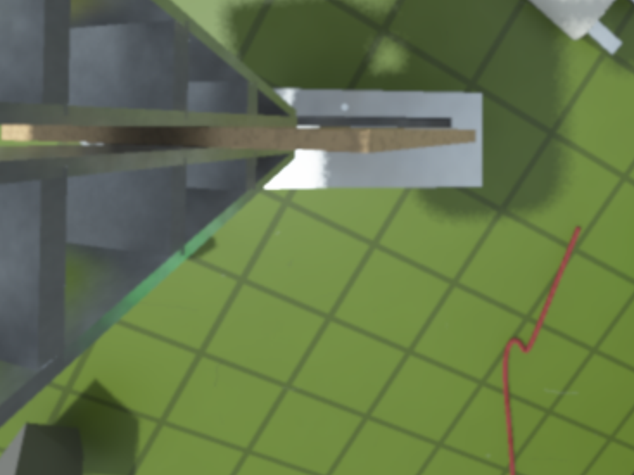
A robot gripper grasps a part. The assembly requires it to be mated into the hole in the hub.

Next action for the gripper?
Swing the part's back end 23° right, pivoting on its leading end. Shift the part 5.5 mm left and 4.1 mm toward the top of the picture. Then slide it straight in.
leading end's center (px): (342, 132)
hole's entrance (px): (344, 121)
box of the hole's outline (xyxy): [231, 114, 451, 127]
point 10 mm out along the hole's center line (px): (338, 120)
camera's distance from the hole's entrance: 13.5 cm
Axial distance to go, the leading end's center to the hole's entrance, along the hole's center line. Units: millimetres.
Unclear when looking along the axis: about 24 to 38 mm. A look from the side would settle it.
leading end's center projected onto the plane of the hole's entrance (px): (362, 134)
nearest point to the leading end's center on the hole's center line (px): (319, 115)
